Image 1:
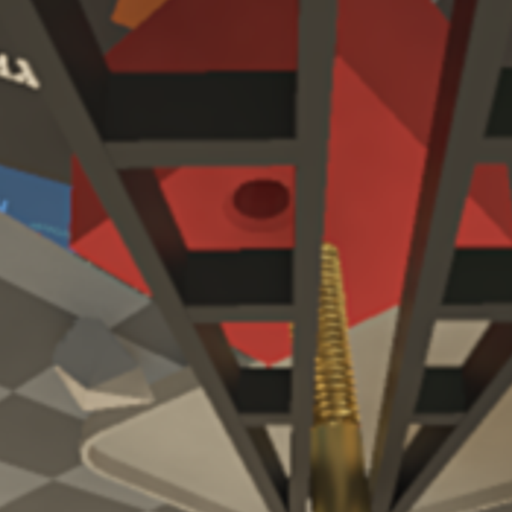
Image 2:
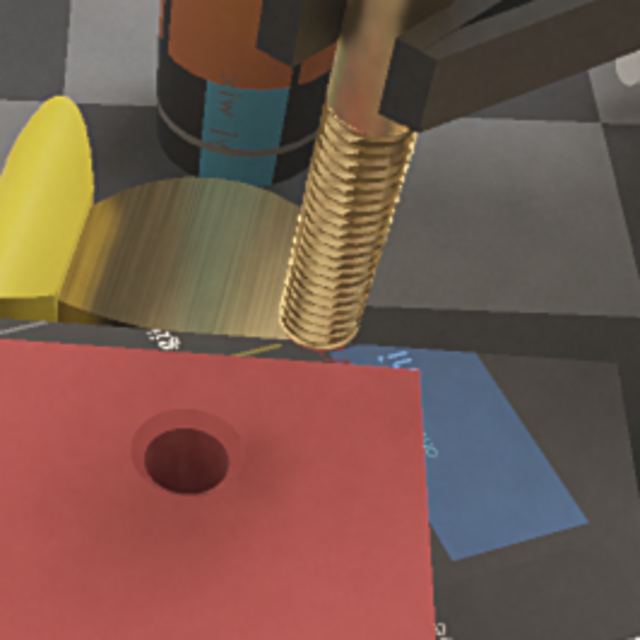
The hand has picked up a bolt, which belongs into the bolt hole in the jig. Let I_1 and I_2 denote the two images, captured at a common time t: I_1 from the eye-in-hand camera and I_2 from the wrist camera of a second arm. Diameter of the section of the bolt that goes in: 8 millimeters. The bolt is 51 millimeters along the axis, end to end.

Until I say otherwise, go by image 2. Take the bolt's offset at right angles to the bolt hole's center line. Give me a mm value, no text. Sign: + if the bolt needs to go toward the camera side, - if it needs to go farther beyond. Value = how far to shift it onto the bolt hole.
4.7
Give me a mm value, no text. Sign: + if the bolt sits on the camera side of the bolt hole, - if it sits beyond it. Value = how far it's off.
-4.7
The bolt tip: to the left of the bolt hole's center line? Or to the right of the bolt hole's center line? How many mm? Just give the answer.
Right, 10.6 mm
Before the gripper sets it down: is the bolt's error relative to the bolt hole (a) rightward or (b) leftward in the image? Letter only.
a
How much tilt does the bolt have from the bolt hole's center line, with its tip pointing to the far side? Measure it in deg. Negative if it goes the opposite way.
+5
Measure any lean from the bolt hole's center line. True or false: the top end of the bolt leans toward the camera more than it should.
True
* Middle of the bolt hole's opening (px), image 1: [262, 207]
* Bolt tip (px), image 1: [310, 257]
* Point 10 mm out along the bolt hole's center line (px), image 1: [263, 261]
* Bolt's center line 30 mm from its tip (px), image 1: [334, 458]
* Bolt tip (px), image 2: [318, 320]
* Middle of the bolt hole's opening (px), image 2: [187, 451]
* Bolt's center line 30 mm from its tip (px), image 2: [384, 67]
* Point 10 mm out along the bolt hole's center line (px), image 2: [195, 387]
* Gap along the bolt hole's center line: 16.9 mm
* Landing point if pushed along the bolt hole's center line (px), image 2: [293, 434]
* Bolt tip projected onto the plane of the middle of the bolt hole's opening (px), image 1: [304, 158]
